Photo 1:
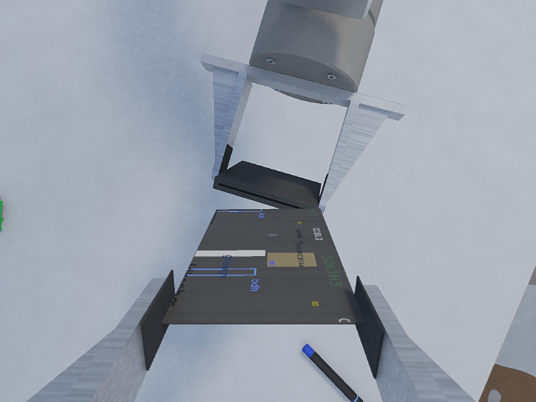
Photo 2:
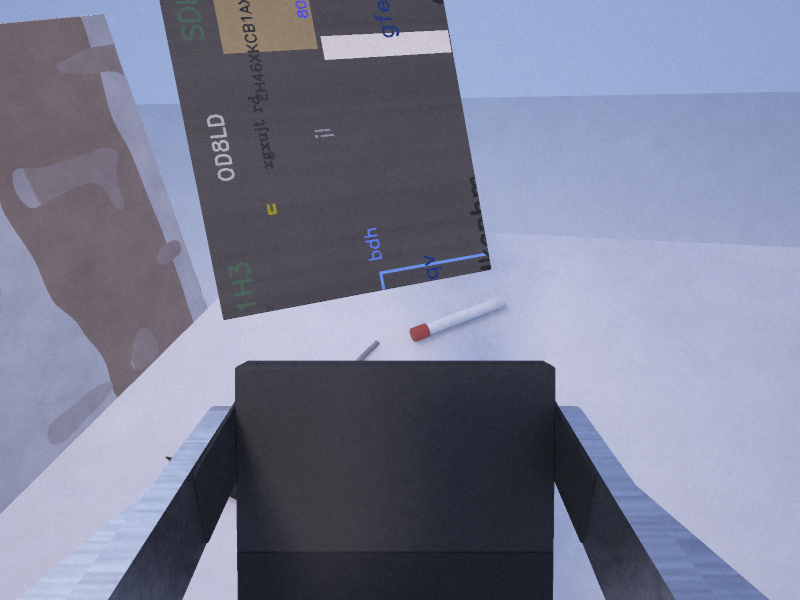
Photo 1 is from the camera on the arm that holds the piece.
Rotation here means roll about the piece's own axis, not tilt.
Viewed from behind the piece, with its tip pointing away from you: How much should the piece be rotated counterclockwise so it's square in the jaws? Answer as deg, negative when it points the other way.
-2

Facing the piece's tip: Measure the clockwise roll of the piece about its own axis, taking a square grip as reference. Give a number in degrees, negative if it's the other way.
2

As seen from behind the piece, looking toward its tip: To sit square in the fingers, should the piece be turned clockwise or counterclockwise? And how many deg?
2° clockwise

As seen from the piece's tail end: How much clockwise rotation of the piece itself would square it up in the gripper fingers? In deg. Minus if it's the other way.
2
